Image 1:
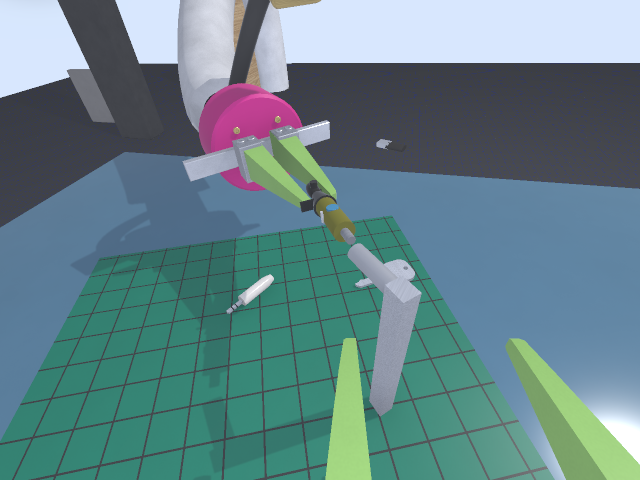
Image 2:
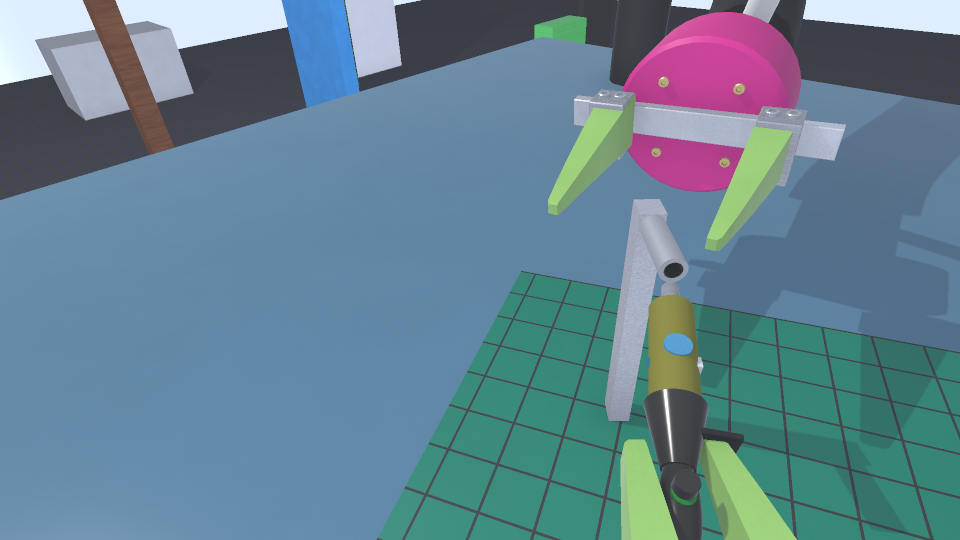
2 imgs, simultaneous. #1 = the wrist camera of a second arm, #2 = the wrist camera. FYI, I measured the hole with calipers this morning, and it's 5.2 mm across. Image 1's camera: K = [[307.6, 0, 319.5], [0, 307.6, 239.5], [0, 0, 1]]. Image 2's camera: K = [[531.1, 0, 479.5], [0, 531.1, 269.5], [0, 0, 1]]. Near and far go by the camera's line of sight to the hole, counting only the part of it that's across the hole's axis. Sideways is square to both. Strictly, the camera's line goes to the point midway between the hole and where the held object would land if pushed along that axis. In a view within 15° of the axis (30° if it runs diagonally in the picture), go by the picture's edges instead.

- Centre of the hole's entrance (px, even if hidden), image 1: (355, 251)
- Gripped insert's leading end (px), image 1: (351, 240)
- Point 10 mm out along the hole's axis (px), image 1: (343, 239)
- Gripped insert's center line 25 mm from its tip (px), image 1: (333, 217)
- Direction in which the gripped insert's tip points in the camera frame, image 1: [0.30, 0.50, -0.81]
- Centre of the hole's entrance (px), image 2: (673, 270)
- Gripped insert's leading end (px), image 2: (670, 287)
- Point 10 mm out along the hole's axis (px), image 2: (683, 291)
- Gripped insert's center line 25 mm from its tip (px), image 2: (673, 358)
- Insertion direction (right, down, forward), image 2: [0.02, -0.58, 0.81]
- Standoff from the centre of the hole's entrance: 7.5 mm
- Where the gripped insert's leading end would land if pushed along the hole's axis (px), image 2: (663, 271)
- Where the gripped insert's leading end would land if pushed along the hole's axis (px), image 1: (360, 249)
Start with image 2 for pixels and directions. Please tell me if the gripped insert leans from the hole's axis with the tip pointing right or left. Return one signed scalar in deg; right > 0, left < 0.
+14
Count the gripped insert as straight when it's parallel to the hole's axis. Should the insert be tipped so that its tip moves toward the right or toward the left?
Its tip should move toward the left.
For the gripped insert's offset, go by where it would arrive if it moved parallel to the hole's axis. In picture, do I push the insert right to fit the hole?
Yes
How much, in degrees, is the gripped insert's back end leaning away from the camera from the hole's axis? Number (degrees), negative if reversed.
+1
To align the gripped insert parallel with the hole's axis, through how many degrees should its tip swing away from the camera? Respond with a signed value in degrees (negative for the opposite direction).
+1
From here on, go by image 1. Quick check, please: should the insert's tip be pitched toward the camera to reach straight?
No
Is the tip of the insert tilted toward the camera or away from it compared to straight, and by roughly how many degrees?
Toward the camera, 13°
